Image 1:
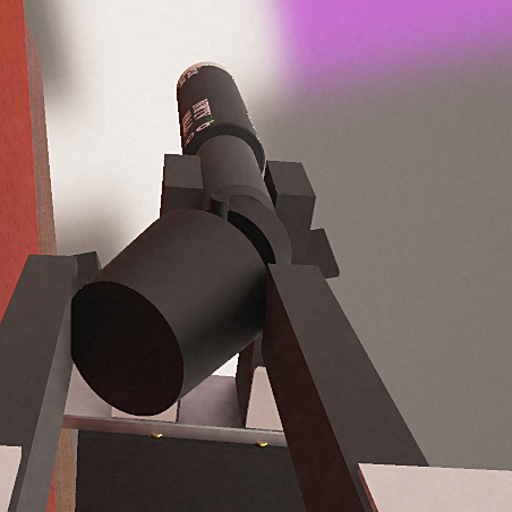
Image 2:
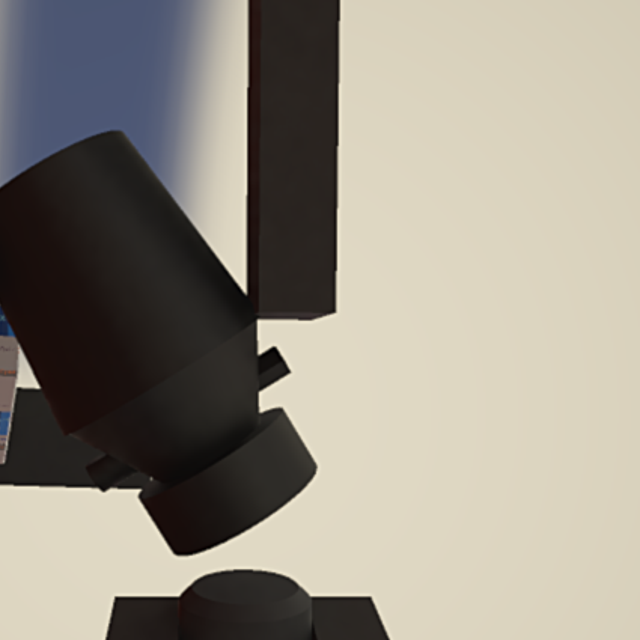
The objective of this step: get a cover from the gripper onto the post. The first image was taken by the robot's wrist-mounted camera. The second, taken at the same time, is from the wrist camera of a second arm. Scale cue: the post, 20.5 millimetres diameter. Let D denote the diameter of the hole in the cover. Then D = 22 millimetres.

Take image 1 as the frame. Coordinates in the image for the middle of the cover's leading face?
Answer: (244, 243)

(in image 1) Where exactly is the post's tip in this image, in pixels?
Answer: (239, 221)

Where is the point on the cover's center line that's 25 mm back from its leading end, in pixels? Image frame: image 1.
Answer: (198, 282)

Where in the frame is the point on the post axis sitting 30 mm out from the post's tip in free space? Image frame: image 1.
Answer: (253, 280)

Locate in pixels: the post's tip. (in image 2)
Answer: (245, 585)

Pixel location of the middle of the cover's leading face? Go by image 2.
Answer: (245, 509)

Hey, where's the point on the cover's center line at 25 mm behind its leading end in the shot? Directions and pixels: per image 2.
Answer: (159, 368)

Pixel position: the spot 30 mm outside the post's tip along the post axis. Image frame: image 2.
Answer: (246, 392)

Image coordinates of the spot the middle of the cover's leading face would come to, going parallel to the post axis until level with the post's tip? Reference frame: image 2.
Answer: (244, 586)

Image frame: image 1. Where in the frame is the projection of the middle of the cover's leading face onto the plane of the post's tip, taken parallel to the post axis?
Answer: (238, 222)

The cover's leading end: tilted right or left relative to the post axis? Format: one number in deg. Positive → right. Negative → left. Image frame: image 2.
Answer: 31

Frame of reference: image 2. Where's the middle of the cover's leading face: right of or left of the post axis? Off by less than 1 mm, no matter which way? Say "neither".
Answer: neither

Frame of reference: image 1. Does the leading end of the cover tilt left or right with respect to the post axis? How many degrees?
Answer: 29° right

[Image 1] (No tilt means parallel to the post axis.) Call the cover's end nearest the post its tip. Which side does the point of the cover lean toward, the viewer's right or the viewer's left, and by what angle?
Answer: The viewer's right, 29°
